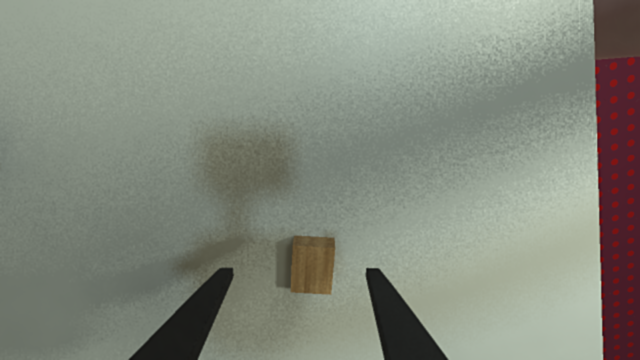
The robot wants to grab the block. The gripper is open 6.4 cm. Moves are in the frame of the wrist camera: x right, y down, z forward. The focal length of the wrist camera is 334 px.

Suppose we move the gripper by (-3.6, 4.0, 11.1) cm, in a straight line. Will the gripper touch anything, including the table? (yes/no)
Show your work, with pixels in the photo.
Path of the gripper's tip: (299, 272) to (264, 283)
Height above the table: 9.8 cm to 0.3 cm
After 10.5 cm, a finger hits the block at (309, 285).
Answer: yes

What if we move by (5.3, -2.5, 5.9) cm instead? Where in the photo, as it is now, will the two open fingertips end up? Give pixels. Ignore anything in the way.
(336, 210) and (433, 210)

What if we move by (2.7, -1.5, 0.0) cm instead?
(289, 240) and (421, 240)

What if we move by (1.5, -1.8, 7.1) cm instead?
(280, 217) and (372, 218)

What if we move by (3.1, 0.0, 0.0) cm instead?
(297, 272) and (430, 272)

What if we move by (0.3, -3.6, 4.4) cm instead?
(257, 194) and (360, 194)

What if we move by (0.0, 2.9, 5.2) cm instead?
(254, 294) and (354, 295)

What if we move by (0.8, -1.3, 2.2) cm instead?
(257, 237) and (374, 237)
